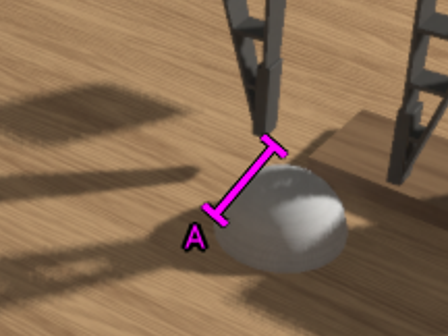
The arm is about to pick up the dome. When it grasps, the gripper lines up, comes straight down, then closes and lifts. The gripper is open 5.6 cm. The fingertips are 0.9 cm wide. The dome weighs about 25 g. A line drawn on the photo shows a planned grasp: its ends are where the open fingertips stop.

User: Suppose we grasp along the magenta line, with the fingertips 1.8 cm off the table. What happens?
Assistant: It slips out as the fingers close.
